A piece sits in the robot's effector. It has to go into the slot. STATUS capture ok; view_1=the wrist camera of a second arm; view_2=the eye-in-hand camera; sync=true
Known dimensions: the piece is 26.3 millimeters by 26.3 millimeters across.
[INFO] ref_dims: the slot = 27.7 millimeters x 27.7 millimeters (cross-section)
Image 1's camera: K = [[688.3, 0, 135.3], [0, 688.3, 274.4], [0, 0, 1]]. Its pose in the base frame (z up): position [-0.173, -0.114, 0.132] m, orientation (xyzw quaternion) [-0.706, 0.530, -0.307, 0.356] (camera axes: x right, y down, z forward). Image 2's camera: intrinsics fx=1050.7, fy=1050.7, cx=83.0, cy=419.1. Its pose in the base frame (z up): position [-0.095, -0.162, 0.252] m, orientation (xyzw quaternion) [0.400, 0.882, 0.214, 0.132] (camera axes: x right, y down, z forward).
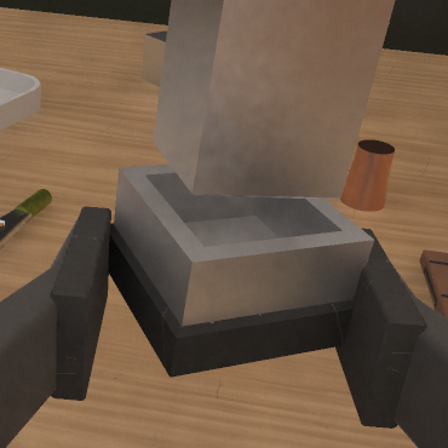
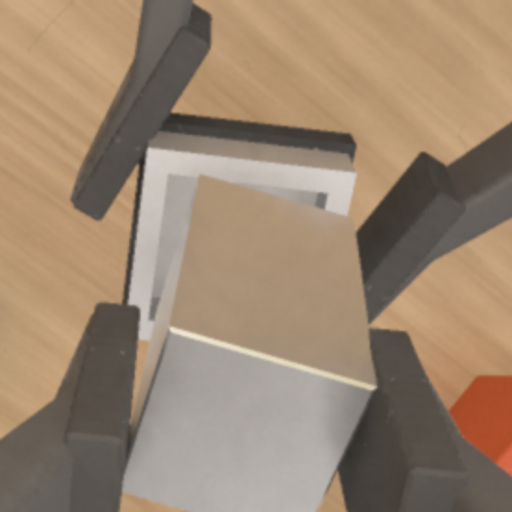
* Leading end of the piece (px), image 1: [240, 170]
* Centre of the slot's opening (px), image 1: [239, 201]
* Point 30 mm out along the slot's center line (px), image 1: [271, 39]
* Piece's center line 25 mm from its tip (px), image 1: [269, 24]
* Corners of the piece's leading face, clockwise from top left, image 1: [155, 144], [277, 150], [336, 199], [193, 195]
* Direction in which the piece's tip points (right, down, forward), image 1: [-0.12, 0.88, 0.47]
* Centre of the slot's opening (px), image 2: [234, 259]
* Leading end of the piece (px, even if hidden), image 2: [251, 265]
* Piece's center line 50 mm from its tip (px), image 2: [240, 421]
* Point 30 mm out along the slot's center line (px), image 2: [239, 325]
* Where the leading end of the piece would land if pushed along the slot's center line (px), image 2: [249, 250]
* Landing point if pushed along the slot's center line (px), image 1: [233, 207]

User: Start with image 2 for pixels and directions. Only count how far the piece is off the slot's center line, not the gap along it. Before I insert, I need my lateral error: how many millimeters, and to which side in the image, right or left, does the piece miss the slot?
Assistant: 3 mm, right

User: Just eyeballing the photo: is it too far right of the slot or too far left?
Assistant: It's too far right.

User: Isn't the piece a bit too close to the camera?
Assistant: Yes

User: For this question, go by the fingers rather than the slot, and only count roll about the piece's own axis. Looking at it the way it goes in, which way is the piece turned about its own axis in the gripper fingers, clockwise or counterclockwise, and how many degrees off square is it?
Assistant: 10° clockwise

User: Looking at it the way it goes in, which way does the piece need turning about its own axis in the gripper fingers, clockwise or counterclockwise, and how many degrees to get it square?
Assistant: 10° counterclockwise

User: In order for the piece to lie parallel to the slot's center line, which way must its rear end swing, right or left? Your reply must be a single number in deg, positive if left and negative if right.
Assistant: -4

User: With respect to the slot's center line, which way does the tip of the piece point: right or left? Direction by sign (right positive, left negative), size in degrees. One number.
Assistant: 4

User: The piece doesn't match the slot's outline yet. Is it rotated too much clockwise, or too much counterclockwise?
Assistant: It's rotated too much clockwise.

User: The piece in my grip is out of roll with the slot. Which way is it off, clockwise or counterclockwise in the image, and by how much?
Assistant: Clockwise, by 9°.

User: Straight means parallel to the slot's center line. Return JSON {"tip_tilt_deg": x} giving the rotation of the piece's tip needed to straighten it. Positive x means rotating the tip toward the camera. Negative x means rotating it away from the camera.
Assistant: {"tip_tilt_deg": -4}

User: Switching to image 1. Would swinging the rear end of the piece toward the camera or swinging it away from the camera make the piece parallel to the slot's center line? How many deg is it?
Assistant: Toward, 6 deg
